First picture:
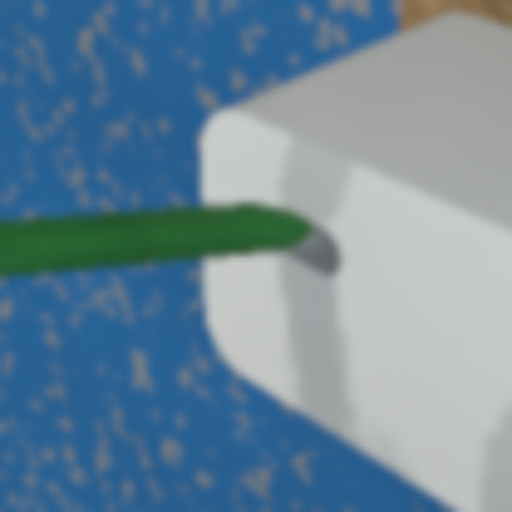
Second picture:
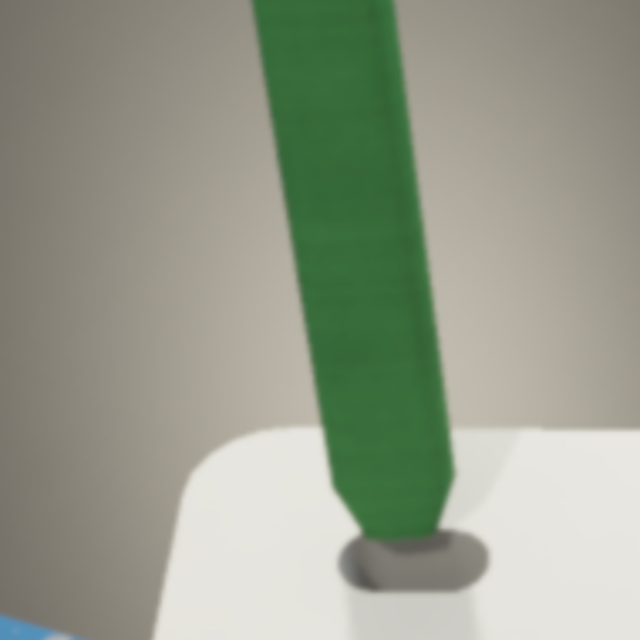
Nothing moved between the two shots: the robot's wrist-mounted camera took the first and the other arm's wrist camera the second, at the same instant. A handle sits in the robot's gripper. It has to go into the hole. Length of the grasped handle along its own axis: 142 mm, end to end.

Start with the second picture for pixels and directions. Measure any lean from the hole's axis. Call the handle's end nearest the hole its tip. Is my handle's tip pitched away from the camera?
No.
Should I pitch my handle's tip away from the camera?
Yes.
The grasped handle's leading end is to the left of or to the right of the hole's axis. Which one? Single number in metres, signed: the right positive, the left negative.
-0.0006
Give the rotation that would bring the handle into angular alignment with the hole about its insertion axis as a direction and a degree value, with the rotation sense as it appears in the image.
clockwise 4 deg
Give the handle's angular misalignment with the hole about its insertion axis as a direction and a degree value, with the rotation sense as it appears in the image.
anticlockwise 4 deg
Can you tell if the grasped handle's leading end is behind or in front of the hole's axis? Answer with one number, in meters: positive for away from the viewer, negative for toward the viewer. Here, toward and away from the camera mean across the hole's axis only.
0.0023
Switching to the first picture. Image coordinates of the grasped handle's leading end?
(295, 224)
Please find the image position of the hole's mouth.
(305, 242)
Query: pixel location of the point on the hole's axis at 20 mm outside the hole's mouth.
(167, 310)
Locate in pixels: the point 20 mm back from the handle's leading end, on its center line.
(154, 236)
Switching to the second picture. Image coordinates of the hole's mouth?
(413, 560)
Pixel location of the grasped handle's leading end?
(401, 531)
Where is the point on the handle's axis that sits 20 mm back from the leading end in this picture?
(360, 254)
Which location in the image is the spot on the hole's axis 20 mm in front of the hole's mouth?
(381, 336)
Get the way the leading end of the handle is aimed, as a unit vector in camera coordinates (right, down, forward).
[0.04, 0.83, 0.56]
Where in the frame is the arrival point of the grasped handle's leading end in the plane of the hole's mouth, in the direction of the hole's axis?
(402, 537)
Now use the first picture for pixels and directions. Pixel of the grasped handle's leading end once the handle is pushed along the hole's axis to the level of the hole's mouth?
(299, 222)
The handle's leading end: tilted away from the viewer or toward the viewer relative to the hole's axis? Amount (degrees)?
9 deg away
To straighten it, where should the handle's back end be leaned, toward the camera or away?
It should be leaned away from the camera.
